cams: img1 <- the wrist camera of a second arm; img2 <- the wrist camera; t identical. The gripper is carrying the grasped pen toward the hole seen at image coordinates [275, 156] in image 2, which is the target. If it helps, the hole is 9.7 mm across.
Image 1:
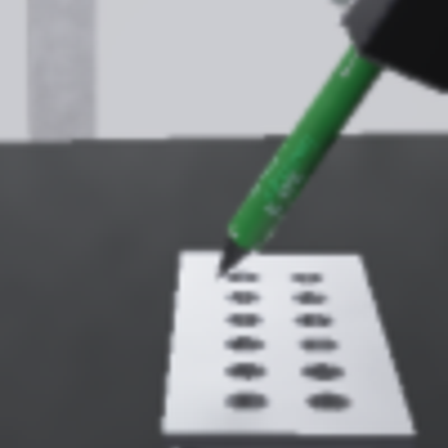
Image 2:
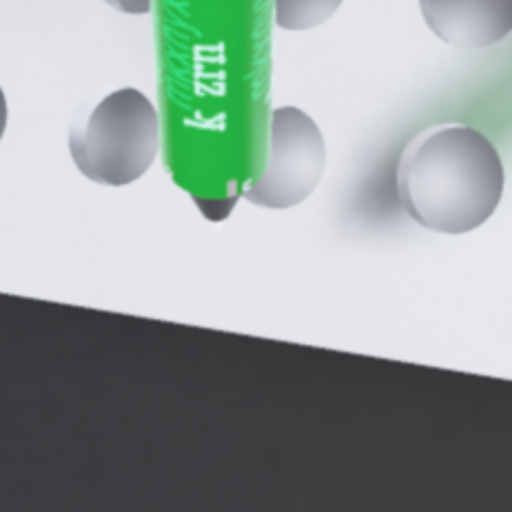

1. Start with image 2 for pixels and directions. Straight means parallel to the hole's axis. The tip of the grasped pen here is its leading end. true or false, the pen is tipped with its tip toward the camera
false
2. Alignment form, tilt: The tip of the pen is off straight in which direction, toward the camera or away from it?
The tip is off straight by 18° away from the camera.
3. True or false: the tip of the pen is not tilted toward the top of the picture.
True
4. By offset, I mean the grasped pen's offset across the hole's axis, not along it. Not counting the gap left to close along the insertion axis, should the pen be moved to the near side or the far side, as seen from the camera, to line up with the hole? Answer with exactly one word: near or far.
far
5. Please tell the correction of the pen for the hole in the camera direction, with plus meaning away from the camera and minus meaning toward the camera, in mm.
+1.1 mm
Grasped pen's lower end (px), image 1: (216, 279)
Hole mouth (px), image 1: (245, 344)
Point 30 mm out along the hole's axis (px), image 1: (247, 214)
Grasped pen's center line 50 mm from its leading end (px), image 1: (334, 105)
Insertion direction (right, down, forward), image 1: [-0.02, 0.98, 0.20]
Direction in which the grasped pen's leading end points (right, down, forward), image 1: [-0.50, 0.76, 0.41]
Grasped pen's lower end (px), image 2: (216, 226)
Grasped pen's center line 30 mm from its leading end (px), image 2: (213, 27)
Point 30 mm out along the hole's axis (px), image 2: (142, 133)
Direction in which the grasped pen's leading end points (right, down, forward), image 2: [0.02, 0.60, 0.80]
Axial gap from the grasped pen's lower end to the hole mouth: 15.4 mm
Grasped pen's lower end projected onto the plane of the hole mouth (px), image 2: (279, 230)
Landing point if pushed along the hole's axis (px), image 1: (215, 345)
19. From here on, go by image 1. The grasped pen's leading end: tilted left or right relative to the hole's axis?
Left
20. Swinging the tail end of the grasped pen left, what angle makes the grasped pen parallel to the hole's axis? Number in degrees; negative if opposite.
29
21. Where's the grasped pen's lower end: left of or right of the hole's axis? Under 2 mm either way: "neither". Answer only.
Left
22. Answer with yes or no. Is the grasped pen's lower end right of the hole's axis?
No
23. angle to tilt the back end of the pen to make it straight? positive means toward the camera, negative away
-17°
